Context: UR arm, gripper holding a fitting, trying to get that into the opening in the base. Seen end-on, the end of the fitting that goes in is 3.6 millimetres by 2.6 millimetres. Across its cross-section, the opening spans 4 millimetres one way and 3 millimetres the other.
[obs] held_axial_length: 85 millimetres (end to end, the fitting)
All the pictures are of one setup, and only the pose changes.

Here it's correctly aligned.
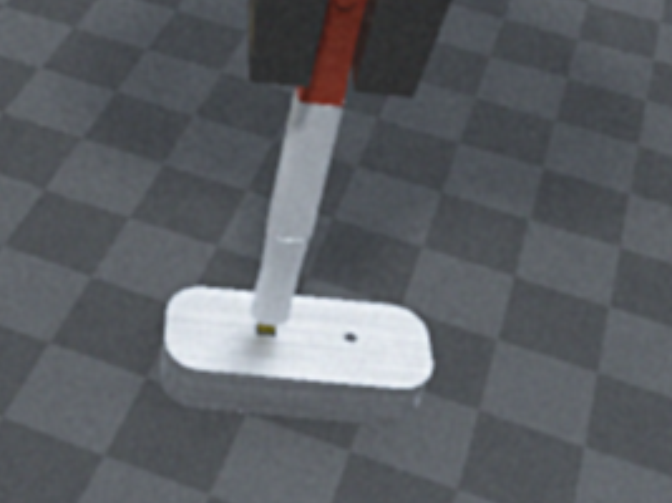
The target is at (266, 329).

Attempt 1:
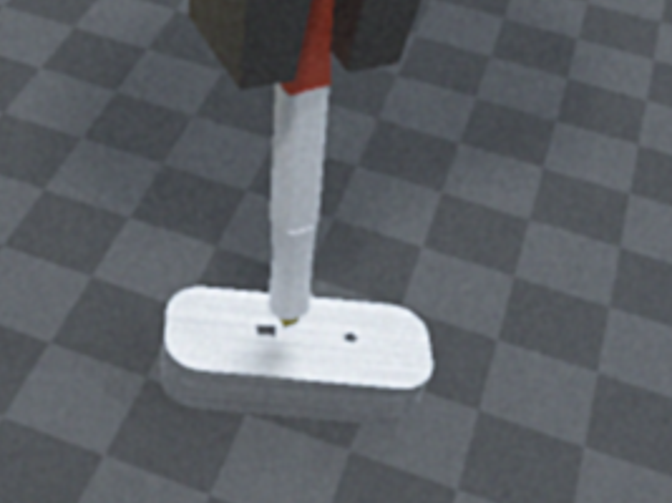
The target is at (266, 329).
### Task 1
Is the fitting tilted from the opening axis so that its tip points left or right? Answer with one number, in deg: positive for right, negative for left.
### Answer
7

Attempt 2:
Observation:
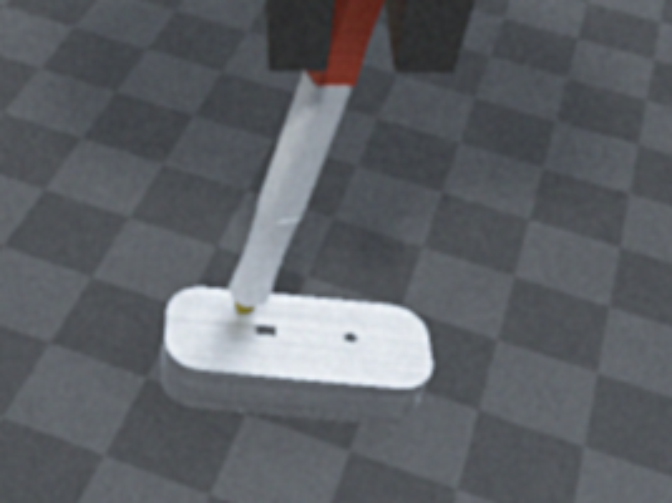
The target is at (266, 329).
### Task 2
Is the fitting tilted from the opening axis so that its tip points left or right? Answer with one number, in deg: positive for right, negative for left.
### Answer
-6
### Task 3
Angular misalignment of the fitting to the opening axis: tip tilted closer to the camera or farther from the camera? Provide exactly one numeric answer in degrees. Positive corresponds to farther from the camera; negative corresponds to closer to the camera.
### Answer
-3

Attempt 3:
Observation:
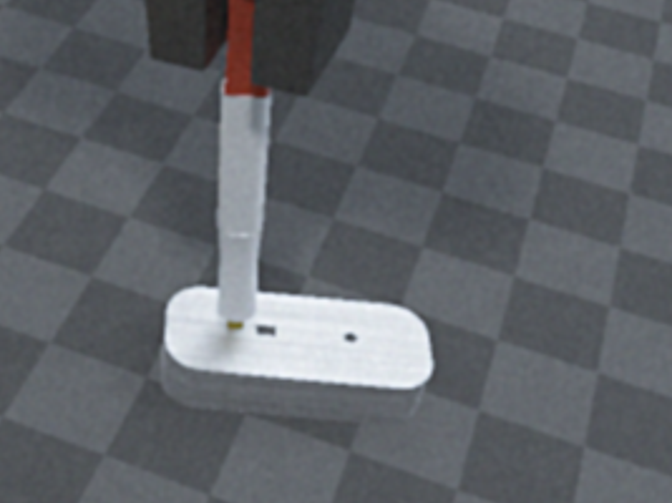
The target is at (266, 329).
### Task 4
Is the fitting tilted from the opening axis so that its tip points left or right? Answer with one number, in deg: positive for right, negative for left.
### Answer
6

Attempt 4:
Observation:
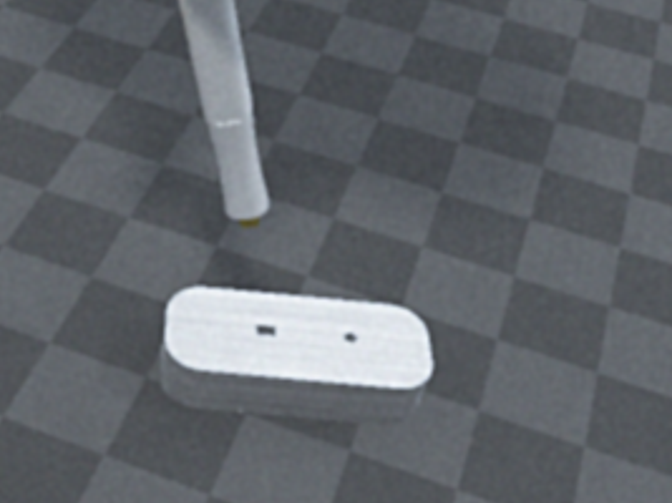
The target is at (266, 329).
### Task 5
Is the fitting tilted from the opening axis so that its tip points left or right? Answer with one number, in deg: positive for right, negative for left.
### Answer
16
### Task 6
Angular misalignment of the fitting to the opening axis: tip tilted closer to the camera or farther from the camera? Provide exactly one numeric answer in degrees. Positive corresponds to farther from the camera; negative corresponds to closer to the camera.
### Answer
5

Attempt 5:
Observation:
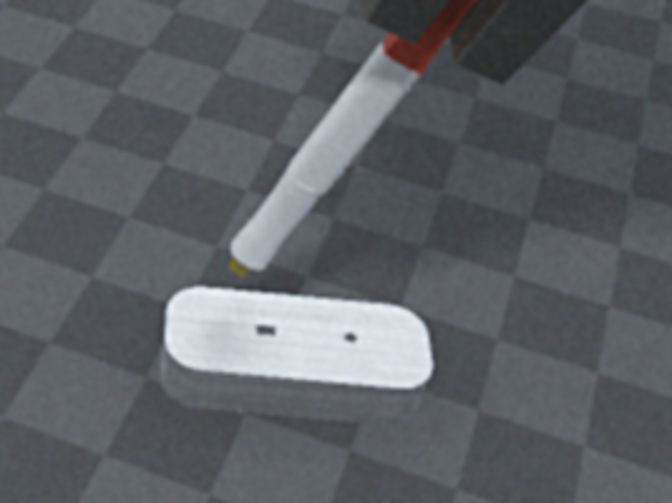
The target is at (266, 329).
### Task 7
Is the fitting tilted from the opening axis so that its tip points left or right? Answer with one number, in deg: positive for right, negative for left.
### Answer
-21

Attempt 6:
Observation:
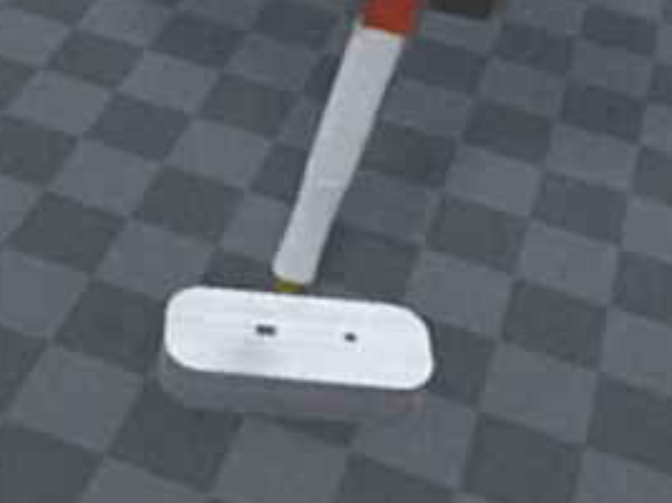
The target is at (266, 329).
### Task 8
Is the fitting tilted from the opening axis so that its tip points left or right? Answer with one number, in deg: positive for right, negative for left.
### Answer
-5
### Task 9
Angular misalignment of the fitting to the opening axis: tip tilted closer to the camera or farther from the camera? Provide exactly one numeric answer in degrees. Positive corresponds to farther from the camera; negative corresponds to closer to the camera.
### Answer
-9

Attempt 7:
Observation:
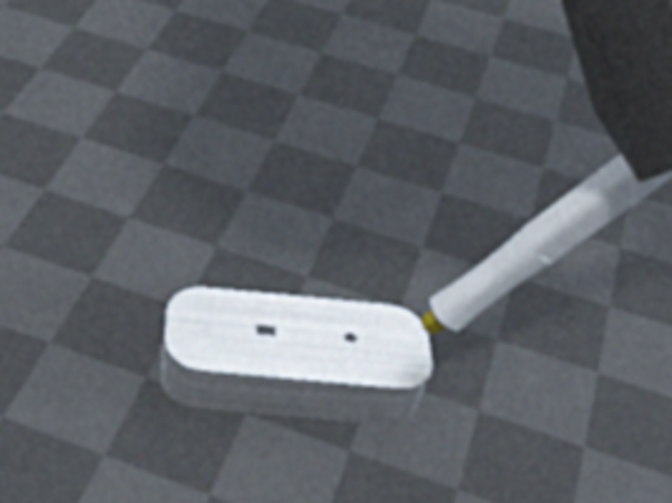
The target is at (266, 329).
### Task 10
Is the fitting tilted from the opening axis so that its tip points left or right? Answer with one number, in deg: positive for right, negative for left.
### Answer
-31
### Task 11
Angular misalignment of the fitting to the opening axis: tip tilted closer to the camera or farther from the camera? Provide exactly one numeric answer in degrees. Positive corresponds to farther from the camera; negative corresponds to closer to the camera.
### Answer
-13
